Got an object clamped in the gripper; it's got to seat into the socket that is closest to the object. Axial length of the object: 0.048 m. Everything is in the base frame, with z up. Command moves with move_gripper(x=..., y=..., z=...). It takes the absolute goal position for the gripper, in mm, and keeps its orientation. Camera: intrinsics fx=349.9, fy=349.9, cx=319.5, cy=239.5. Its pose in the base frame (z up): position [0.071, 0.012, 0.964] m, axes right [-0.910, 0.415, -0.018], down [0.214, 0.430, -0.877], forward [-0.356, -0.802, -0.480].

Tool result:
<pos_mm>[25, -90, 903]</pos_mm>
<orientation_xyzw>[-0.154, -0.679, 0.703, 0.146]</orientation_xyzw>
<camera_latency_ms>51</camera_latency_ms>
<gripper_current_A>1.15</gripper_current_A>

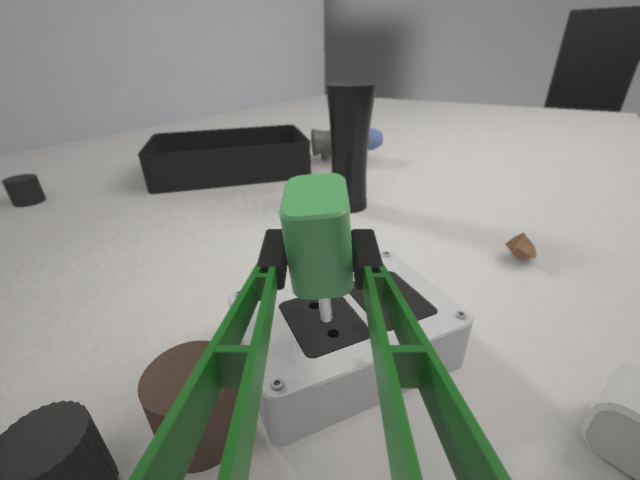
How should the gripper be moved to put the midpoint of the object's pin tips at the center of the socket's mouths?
move_gripper(x=25, y=-93, z=892)
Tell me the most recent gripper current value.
1.15 A
